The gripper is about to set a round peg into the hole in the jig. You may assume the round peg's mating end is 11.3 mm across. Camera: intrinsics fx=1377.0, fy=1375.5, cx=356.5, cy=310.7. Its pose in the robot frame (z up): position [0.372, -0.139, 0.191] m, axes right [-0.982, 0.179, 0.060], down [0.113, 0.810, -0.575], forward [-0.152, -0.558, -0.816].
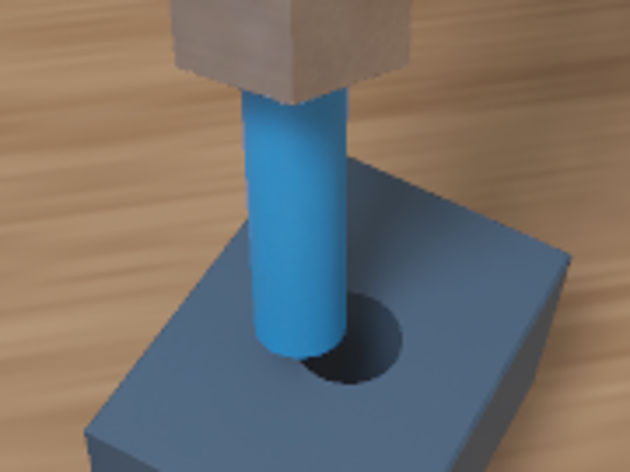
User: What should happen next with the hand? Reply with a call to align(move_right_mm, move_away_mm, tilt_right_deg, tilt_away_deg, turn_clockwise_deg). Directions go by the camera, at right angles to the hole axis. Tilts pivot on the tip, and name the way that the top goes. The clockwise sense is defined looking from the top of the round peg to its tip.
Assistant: align(6.0, 1.2, 3, -10, 0)
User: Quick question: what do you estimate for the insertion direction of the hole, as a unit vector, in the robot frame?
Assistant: [0.00, 0.00, -1.00]
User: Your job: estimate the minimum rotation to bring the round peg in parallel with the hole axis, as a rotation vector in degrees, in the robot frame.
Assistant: [-11, -1, 0]
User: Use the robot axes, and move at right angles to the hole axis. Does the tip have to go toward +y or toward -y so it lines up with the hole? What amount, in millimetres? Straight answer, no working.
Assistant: 0.1 mm +y
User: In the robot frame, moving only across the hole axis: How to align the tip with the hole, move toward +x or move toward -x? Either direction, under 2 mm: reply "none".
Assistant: -x
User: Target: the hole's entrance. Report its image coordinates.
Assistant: (347, 337)
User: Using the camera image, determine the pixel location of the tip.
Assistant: (300, 324)
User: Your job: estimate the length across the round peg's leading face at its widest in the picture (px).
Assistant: 91
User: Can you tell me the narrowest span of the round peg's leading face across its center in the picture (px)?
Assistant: 64
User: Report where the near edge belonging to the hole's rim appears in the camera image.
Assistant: (344, 384)
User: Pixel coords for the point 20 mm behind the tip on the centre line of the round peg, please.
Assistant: (297, 200)
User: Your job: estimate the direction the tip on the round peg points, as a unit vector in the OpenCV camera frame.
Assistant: [-0.01, 0.72, 0.70]
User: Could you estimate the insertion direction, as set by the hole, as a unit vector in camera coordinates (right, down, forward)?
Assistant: [-0.06, 0.58, 0.82]
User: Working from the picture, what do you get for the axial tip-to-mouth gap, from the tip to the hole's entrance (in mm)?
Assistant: 3.8
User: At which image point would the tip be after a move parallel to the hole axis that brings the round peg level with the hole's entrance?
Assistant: (299, 341)
